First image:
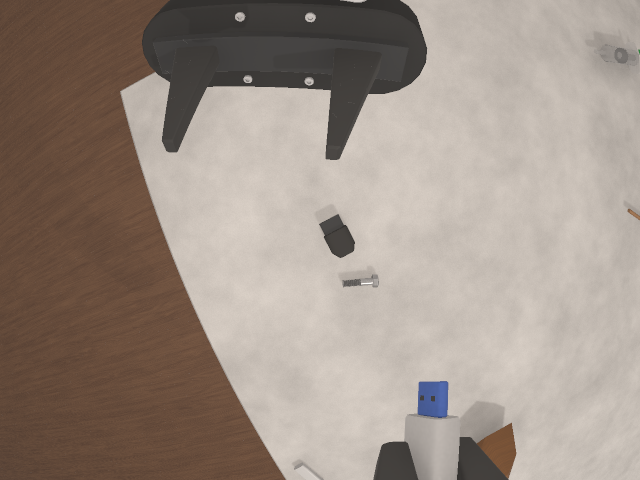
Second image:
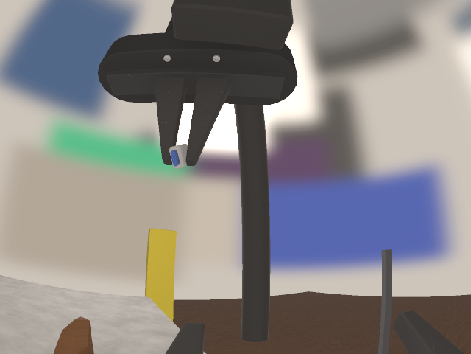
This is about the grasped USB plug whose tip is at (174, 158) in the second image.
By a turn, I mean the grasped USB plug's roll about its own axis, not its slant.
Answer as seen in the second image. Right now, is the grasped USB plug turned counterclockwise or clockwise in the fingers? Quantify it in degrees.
counterclockwise, 16°

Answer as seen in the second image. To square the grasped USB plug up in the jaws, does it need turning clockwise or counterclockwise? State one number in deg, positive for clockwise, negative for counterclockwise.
16
